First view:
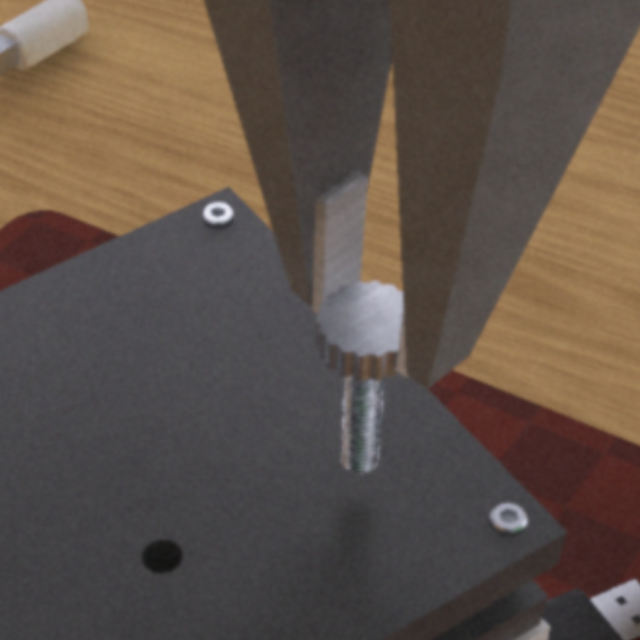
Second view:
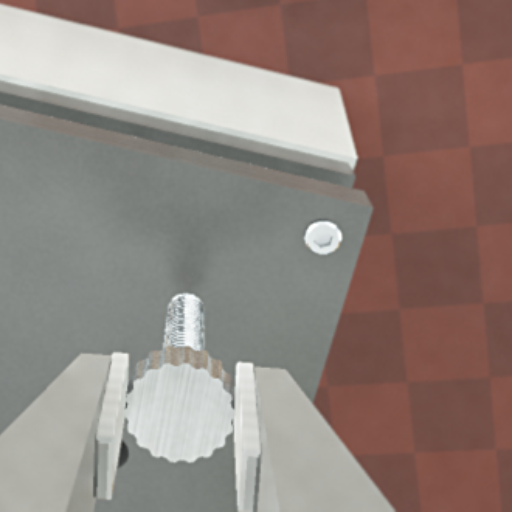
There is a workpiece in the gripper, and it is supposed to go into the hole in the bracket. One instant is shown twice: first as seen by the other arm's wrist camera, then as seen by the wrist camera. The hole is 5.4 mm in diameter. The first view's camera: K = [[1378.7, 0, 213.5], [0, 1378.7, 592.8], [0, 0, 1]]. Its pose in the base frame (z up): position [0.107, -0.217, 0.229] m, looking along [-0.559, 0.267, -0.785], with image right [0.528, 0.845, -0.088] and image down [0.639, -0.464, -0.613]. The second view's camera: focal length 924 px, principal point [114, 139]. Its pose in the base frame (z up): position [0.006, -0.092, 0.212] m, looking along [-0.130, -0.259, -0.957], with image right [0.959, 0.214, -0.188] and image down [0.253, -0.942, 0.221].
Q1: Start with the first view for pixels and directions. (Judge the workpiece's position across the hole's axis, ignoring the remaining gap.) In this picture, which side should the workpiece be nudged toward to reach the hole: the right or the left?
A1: It should be nudged toward the left.
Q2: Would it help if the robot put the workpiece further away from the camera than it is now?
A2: No
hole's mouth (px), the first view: [162, 556]
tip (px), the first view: [359, 460]
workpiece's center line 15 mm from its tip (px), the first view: [364, 382]
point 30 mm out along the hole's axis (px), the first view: [143, 403]
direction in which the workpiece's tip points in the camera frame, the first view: [0.05, 0.55, 0.83]
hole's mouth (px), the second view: [110, 452]
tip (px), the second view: [186, 309]
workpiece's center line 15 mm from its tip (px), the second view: [182, 363]
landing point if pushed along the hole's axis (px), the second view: [187, 292]
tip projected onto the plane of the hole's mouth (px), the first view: [357, 487]
